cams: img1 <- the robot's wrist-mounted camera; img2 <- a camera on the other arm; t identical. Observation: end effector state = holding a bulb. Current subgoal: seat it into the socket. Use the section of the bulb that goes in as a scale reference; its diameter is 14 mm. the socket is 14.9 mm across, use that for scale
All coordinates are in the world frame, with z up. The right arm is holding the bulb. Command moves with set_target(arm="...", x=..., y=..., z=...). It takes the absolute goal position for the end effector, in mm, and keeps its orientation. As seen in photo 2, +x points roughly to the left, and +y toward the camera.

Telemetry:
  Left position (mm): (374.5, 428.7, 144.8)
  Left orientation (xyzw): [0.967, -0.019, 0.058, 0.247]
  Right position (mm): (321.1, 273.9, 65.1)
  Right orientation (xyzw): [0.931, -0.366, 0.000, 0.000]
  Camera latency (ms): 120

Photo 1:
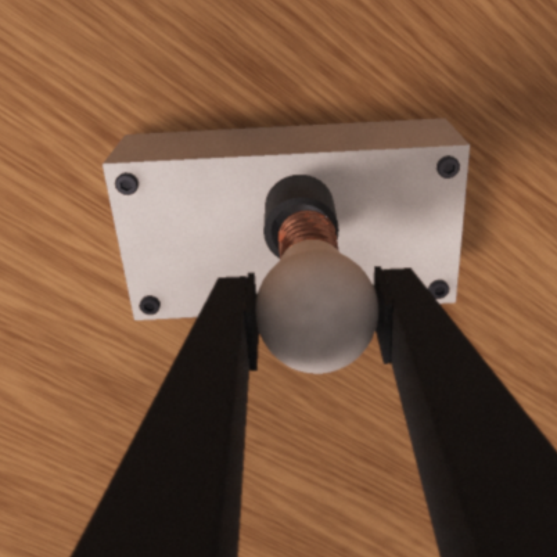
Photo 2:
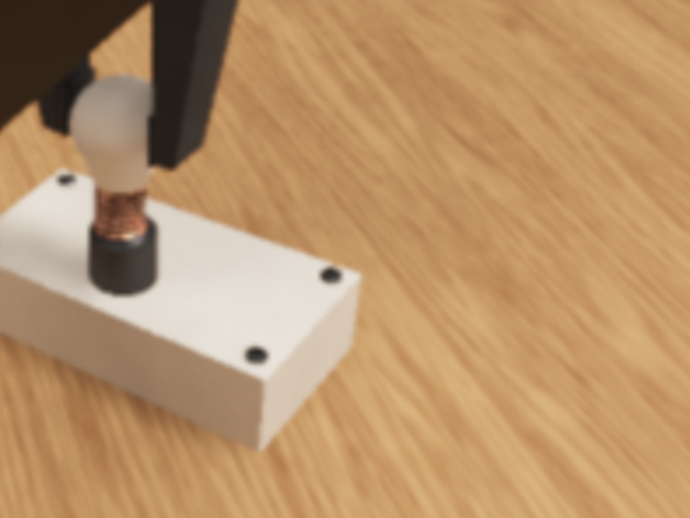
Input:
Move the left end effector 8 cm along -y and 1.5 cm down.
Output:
set_target(arm="left", x=374.5, y=348.7, z=129.8)
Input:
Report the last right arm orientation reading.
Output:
[0.931, -0.366, 0.000, 0.000]
